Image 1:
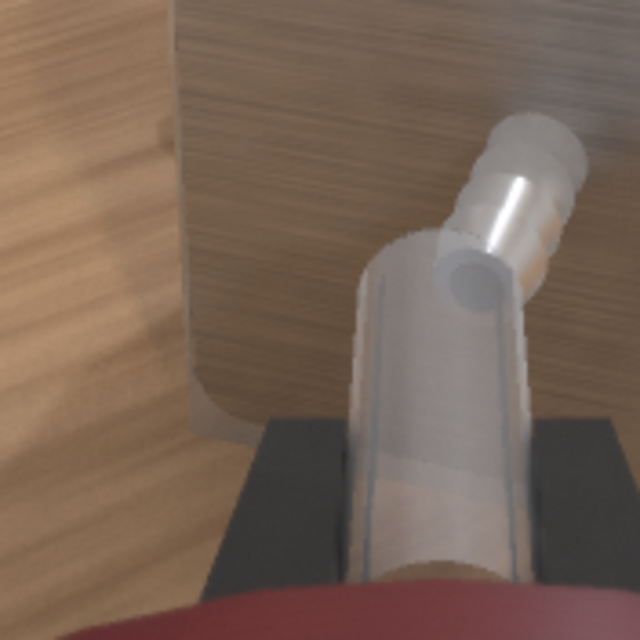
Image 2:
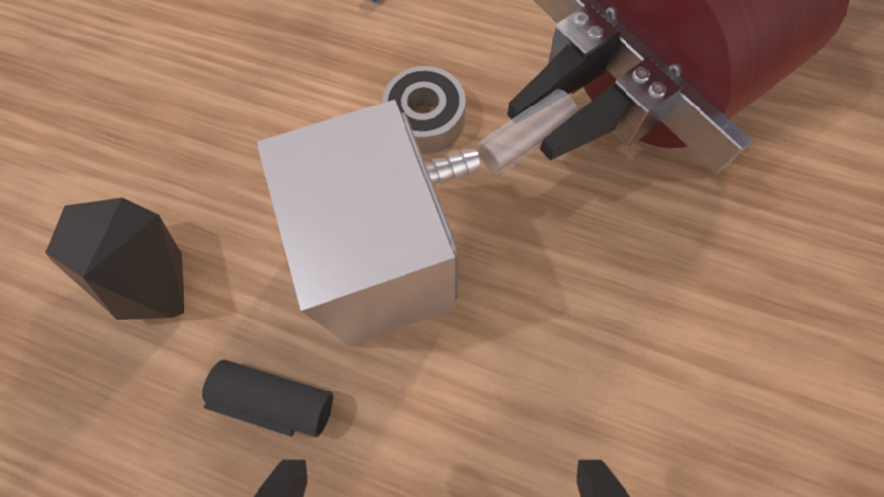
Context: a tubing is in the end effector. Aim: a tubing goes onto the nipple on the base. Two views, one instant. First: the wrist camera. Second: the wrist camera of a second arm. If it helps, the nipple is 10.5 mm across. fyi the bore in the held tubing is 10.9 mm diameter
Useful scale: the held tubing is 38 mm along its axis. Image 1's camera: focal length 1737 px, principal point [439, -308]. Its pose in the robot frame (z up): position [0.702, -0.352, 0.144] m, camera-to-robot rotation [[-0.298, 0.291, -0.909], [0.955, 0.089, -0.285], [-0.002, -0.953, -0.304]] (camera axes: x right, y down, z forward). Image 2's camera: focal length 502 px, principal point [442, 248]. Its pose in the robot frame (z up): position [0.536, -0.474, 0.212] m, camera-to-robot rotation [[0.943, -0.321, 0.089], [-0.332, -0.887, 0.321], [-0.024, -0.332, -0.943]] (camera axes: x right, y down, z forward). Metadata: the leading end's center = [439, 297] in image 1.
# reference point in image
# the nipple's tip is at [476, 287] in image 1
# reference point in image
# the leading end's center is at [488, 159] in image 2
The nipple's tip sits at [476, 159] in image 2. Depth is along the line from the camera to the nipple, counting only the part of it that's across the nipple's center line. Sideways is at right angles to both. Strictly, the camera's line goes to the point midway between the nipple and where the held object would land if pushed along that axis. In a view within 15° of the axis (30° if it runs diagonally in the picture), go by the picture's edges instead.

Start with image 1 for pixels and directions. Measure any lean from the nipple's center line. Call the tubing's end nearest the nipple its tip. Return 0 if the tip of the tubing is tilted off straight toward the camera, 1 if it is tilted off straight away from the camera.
1
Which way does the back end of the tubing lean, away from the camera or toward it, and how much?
Toward the camera, 7 degrees.
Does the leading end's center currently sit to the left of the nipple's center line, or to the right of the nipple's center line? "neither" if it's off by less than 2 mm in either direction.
Left
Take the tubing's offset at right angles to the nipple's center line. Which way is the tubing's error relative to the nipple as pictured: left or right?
Left
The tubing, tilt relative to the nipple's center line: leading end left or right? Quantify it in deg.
16 deg left
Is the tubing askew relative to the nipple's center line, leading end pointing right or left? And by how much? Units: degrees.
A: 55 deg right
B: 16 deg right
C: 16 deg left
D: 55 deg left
C
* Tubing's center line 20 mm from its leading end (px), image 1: [439, 460]
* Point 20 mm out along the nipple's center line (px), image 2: [526, 142]
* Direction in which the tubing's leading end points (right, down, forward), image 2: [-0.80, 0.58, -0.17]
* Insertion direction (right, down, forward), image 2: [-0.94, 0.32, -0.09]
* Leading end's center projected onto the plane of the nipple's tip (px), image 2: [479, 162]
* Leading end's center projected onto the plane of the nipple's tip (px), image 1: [452, 271]
